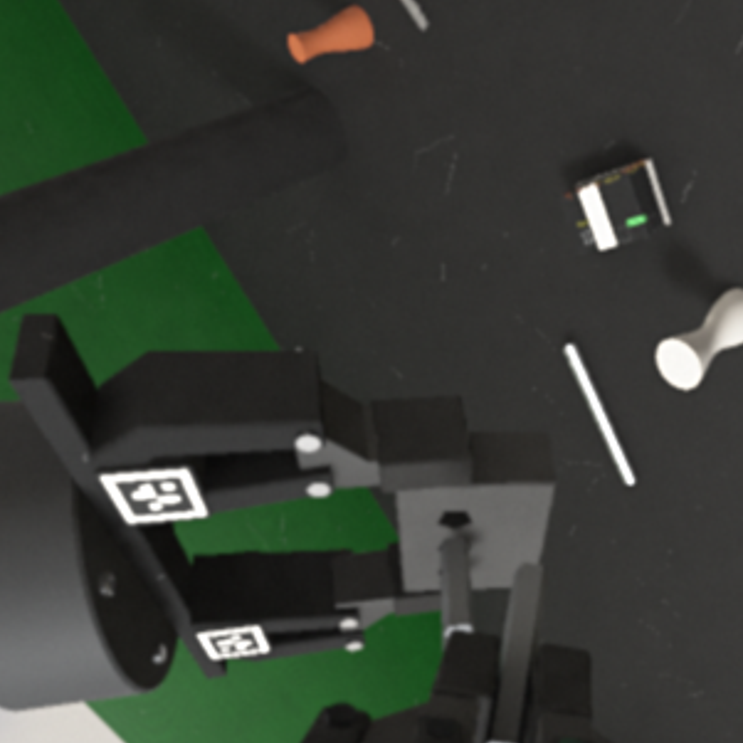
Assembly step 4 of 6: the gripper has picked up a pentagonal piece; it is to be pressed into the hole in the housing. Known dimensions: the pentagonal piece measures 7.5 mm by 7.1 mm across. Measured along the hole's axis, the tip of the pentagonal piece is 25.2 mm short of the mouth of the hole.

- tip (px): (531, 571)
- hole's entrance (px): (455, 520)
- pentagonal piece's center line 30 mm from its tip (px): (511, 698)
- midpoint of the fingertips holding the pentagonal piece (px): (513, 681)
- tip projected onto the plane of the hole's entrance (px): (521, 480)
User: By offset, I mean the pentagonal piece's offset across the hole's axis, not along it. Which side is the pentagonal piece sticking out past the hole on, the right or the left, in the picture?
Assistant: right
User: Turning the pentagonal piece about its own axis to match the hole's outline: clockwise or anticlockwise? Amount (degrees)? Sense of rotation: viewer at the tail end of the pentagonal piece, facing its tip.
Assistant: Unclear from this view: probably between 7° clockwise and 27° anticlockwise. I'd look again from closer, or from another side.
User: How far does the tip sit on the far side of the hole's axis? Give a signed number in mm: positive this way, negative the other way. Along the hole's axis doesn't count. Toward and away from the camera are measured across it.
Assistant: -14.3
